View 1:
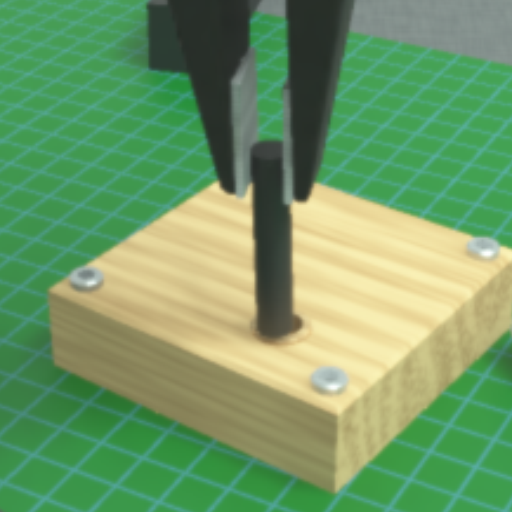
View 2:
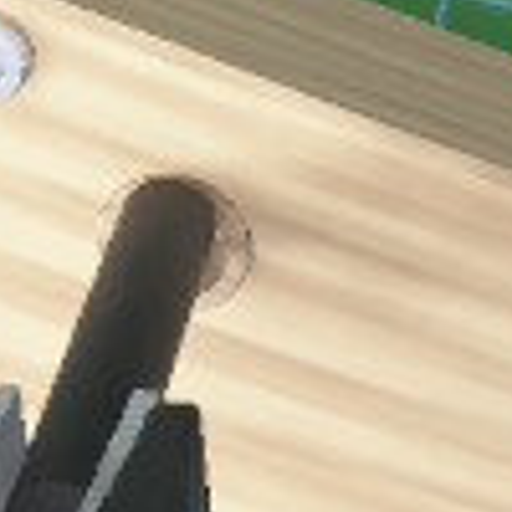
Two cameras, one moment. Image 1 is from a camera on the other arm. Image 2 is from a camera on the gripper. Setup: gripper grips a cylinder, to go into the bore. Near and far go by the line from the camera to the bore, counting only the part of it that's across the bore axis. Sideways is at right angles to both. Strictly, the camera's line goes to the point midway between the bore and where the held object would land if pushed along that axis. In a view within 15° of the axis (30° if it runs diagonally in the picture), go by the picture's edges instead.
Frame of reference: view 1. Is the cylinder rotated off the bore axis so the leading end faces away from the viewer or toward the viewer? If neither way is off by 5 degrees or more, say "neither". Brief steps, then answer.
Leading end at (275, 326)
30 mm back along its center line: (271, 187)
If it were straight, that would be at (276, 185)
The difference has a component of 1.9 px toward the viewer
At about 2.75 px/mm, that's 1.9 / 2.75 = 0.7 mm
Its rear end leans asin(0.7 / 30) = 1° that way, so its leading end points away from the viewer
Answer: neither
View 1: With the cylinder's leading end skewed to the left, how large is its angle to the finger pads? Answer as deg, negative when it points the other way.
-1
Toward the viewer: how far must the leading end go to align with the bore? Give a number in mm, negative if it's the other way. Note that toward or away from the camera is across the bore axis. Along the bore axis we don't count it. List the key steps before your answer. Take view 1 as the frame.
View 1: leading end at (275, 326), bore at (281, 323)
View 2: leading end at (168, 221), bore at (171, 250)
Let g be the gap along the axis, d the offset away from view 1's camera, and s the offset to the right in view 1
s ≈ -1.1 mm
In view 1 it looks -0.6 mm out along the axis: 0.83 g + 0.56 d = -0.6
In view 2 it looks -0.9 mm across the axis (right is positive): 0.58 d - 0.82 s = -0.9
Solving: g = 1.4 mm, d = -3.1 mm
Answer: -3.1
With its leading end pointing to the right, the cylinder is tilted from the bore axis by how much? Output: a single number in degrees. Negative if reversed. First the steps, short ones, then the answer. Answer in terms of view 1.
Leading end at (275, 326)
30 mm back along its center line: (271, 187)
If it were straight, that would be at (276, 185)
The difference has a component of 5.4 px to the left
At about 5.72 px/mm, that's 5.4 / 5.72 = 0.9 mm
Its rear end leans asin(0.9 / 30) = 2° that way, so its leading end points to the right
Answer: 2
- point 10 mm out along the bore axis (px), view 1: (281, 278)
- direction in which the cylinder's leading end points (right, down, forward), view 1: [0.04, 0.83, 0.56]
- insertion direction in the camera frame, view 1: [0.01, 0.84, 0.54]
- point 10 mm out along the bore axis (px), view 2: (144, 324)
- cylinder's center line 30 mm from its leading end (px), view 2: (86, 457)
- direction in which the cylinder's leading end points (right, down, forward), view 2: [-0.03, -0.33, 0.94]
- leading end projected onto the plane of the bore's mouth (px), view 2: (172, 211)
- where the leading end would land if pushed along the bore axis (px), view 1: (275, 332)
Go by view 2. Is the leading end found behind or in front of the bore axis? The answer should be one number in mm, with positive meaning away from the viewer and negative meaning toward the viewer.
-3.2
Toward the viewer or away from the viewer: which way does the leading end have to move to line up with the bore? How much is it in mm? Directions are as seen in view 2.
away, 3.2 mm
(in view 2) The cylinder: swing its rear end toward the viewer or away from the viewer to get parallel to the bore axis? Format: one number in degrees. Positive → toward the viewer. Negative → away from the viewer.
-2
